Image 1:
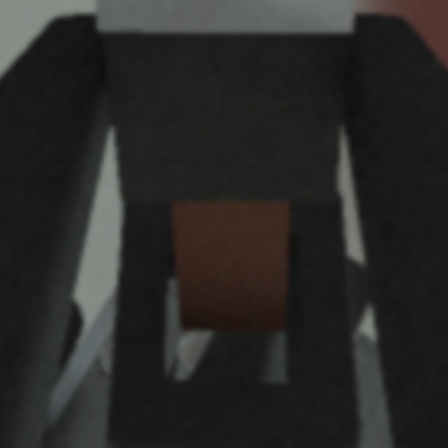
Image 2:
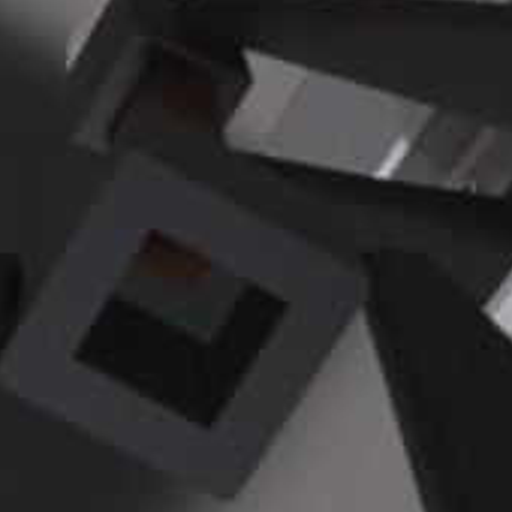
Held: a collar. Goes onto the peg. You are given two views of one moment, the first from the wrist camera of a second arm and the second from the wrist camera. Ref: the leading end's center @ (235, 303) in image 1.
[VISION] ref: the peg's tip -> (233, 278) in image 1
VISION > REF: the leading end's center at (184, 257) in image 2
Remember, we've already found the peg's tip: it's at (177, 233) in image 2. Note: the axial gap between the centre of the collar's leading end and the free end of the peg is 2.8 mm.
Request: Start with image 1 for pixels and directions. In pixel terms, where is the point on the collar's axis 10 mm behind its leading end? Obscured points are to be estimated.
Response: (224, 343)
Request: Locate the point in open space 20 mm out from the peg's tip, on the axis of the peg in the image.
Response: (235, 401)
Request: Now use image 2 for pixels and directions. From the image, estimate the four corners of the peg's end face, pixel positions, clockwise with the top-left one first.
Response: (157, 175), (244, 212), (196, 288), (109, 253)
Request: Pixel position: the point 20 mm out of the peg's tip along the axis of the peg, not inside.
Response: (201, 412)
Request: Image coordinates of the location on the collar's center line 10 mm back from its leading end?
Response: (181, 320)
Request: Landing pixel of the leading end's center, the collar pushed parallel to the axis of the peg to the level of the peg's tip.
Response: (181, 236)
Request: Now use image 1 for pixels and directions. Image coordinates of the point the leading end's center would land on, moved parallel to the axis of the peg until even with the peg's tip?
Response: (234, 284)
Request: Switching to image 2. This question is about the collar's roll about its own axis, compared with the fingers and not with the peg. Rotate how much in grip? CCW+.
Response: +31°
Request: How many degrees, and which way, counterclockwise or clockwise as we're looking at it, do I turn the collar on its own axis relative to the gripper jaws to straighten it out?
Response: 31 degrees counterclockwise
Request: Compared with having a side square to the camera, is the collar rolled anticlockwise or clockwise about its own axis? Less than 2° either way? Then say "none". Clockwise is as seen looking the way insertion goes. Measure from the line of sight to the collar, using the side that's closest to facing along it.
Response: Clockwise
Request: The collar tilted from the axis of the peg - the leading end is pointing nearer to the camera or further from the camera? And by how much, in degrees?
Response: Further, 11°
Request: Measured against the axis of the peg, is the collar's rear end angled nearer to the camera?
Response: Yes
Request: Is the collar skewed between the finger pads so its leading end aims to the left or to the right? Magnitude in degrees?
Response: 0°
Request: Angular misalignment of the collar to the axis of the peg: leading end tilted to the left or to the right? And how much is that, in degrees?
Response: Right, 5°
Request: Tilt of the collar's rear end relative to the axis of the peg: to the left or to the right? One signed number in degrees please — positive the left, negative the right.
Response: +5
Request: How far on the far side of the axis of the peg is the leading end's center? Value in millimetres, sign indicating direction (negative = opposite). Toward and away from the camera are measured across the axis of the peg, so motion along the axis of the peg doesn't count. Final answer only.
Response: +0.4
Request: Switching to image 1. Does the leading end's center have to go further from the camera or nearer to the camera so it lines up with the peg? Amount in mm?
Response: Further, 0.5 mm
